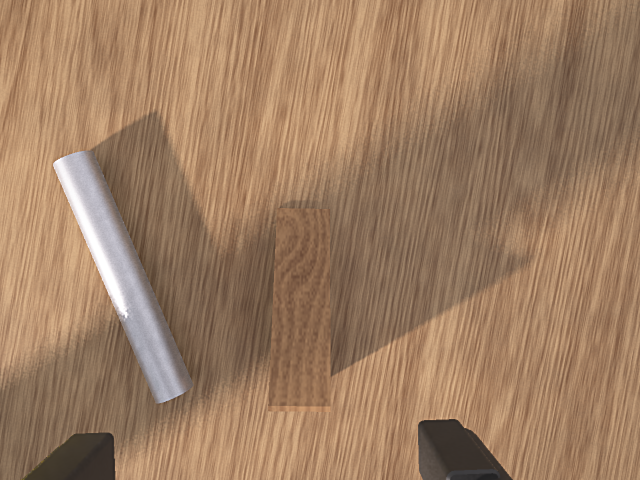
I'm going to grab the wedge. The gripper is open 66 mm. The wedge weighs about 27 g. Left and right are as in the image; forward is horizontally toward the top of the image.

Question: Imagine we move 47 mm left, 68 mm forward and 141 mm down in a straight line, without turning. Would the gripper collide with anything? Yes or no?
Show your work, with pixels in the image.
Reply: Path of the gripper's tip: (267, 453) to (183, 185)
Height above the table: 137 mm to -4 mm
After 139 mm, a finger hits the solid steel rod at (94, 222).
Answer: Yes
